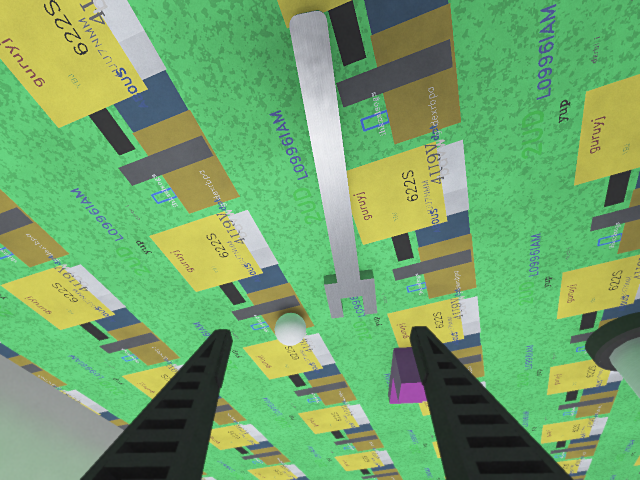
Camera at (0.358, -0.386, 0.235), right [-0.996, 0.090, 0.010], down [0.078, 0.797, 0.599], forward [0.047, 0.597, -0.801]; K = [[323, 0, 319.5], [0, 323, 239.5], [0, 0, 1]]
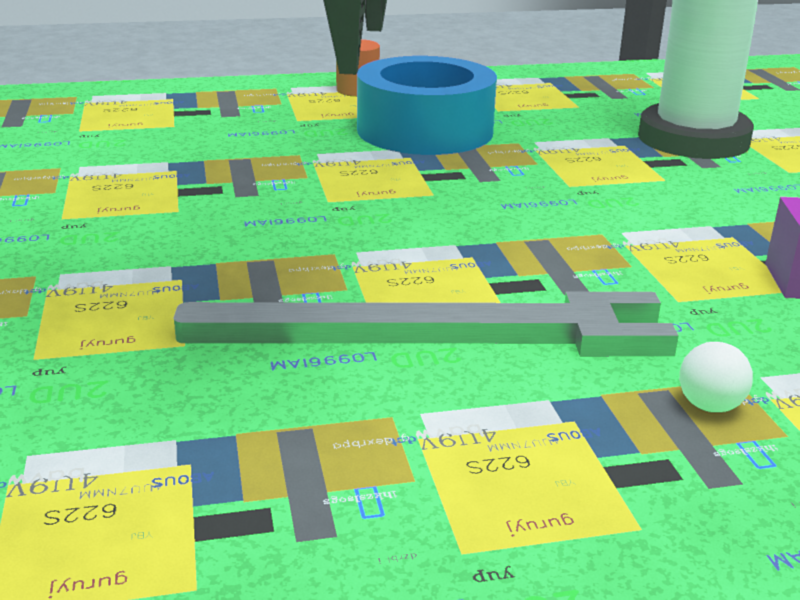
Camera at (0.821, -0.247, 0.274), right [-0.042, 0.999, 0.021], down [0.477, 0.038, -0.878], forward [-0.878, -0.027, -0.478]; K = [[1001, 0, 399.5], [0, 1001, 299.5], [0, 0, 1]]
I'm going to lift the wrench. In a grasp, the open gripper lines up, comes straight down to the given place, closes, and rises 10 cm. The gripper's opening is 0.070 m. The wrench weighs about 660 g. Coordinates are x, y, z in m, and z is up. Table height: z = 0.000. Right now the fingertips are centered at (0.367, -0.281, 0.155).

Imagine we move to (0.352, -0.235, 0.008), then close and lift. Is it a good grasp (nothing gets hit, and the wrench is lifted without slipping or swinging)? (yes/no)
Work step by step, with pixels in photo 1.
Open fingertips: (299, 221) and (382, 220)
Their height above the table: 0.008 m
Way in: clear.
The fingers overlap it by 0.005 m from their tips.
Width at the pads: 0.022 m
Once gripped, the pads press on it about 10° from head-on.
Weight: about 660 g
Center of mass: (339, 218), 0.002 m horizontally from the middle of where it's gripped
The pads can hold that.
Answer: yes

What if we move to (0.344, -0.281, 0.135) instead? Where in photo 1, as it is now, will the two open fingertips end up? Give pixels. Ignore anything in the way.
(292, 291) and (451, 289)

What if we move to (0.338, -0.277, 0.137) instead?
(306, 300) and (465, 298)

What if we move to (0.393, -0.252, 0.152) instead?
(193, 372) and (346, 369)

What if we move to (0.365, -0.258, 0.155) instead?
(248, 366) and (410, 364)
